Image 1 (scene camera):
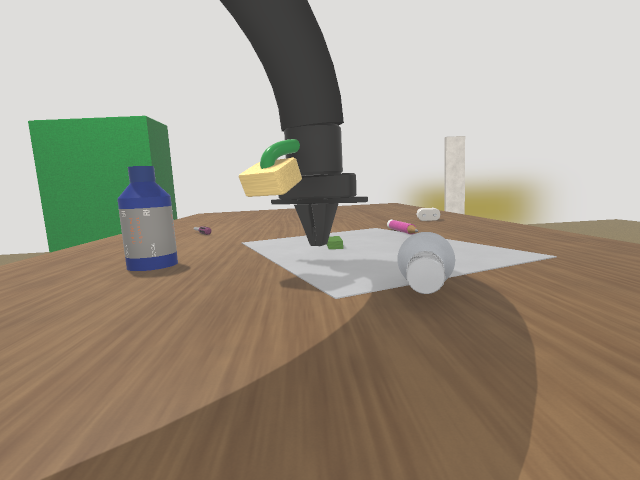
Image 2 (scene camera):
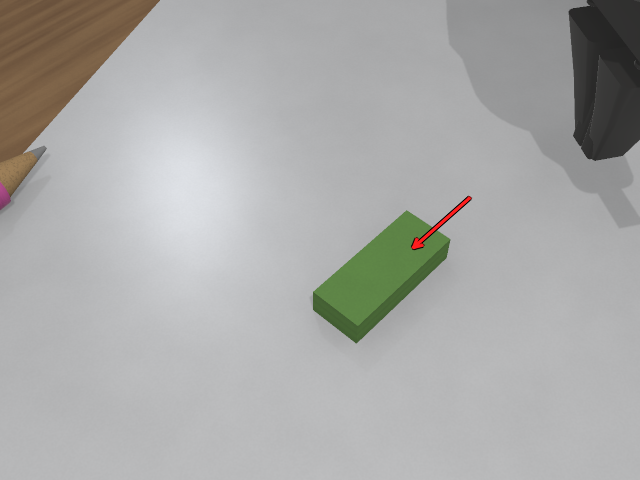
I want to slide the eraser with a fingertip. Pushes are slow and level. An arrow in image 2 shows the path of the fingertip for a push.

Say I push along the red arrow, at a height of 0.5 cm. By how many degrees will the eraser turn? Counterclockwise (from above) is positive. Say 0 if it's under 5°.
0
